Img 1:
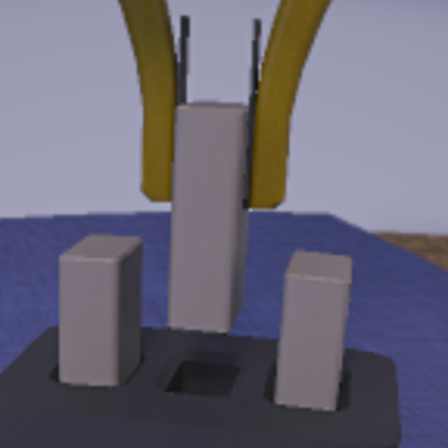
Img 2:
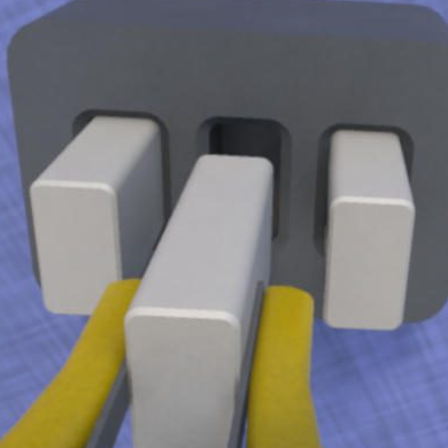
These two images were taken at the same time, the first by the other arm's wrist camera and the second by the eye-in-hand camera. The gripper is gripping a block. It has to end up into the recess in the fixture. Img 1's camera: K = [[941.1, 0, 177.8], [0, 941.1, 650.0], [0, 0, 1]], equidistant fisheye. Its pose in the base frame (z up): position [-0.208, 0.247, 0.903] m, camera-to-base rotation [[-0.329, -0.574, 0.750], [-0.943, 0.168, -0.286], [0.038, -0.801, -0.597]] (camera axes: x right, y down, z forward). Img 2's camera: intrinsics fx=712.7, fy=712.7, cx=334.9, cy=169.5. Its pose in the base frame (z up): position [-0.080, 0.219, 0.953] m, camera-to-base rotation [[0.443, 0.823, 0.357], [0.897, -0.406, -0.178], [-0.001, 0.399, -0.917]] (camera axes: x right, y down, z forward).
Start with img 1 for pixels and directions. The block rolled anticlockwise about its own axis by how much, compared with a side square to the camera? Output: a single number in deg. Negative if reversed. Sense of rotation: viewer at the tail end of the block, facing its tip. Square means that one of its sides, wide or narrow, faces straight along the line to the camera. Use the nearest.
-8
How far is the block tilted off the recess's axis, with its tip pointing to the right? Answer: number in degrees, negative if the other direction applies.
0
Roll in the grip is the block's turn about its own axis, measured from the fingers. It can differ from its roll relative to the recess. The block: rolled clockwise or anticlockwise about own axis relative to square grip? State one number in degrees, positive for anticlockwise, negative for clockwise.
0
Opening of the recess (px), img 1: [203, 371]
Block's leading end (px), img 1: [206, 317]
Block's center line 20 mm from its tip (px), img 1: [211, 219]
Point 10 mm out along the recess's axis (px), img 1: [206, 324]
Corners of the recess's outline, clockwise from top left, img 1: [182, 351], [242, 357], [227, 394], [161, 387]
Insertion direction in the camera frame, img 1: [-0.04, 0.80, 0.60]
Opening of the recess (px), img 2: [243, 189]
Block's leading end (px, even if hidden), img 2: [234, 218]
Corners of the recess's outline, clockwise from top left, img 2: [206, 126], [281, 130], [277, 248], [208, 244]
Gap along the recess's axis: 12 mm
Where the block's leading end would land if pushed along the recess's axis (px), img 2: [243, 188]
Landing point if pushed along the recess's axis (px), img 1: [203, 371]
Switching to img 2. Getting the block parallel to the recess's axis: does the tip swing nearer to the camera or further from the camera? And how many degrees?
0 deg
